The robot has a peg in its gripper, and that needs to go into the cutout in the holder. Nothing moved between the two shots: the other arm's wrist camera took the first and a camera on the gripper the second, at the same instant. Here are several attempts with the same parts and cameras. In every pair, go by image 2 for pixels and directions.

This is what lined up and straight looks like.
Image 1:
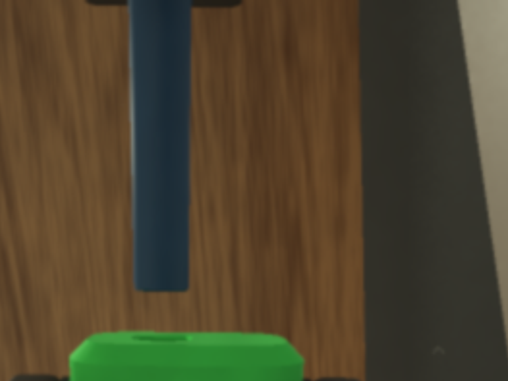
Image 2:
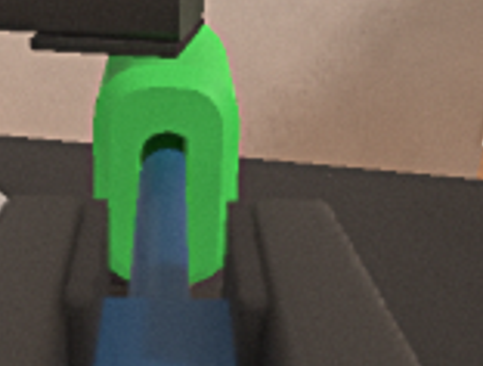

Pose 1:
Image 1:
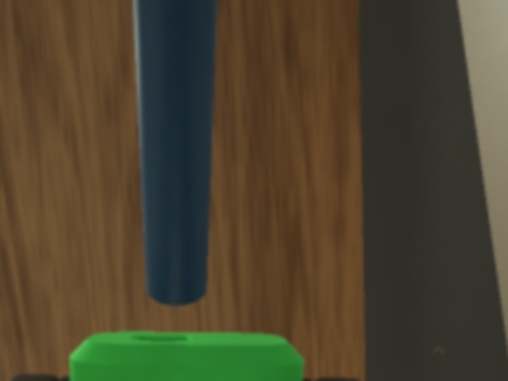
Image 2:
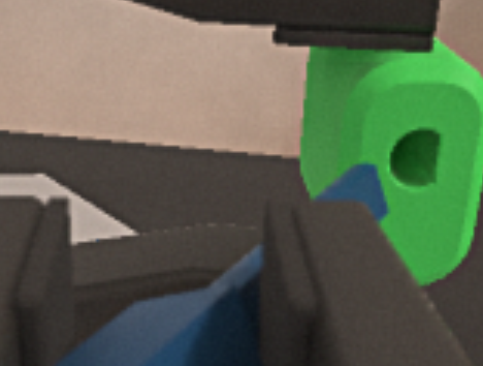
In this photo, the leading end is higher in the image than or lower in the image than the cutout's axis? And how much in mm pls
2.0 mm lower

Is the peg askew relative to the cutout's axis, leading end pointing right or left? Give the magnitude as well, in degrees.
29° right
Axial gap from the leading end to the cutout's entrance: 6.3 mm
